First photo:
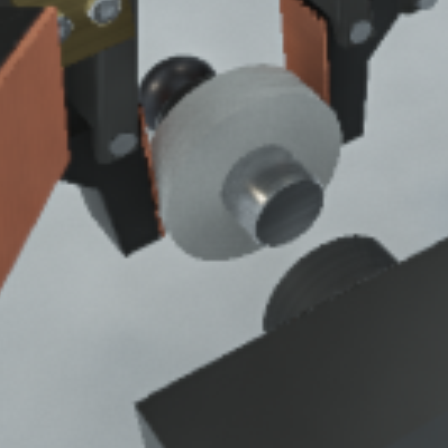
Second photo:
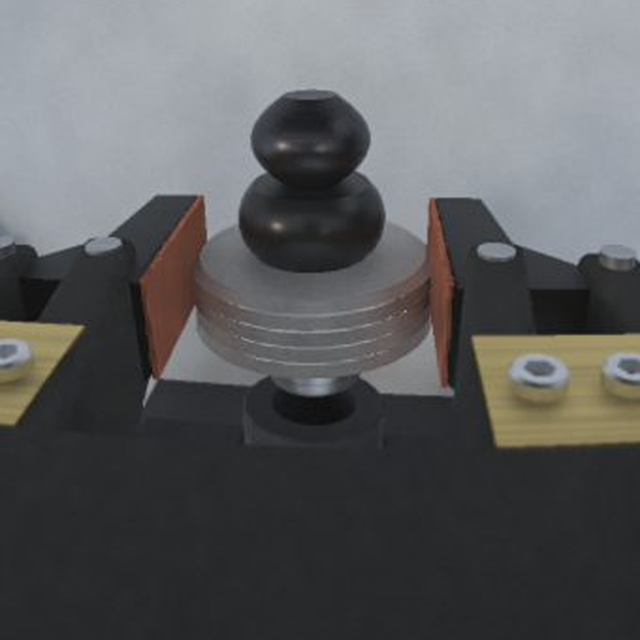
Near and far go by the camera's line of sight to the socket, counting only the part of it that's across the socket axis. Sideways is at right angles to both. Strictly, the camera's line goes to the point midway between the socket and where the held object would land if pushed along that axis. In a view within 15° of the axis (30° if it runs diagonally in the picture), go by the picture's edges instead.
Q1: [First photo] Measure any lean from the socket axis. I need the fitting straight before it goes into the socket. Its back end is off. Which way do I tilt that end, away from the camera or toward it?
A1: Away from the camera.
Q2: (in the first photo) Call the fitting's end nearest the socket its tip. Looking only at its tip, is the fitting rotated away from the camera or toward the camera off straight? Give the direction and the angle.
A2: Away from the camera, 3°
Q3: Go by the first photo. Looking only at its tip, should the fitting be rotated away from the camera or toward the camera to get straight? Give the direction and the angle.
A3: Toward the camera, 3°
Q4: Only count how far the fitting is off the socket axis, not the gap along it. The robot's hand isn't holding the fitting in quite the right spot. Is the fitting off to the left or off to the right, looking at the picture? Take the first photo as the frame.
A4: It's off to the right.
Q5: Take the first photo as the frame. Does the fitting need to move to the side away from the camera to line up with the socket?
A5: Yes
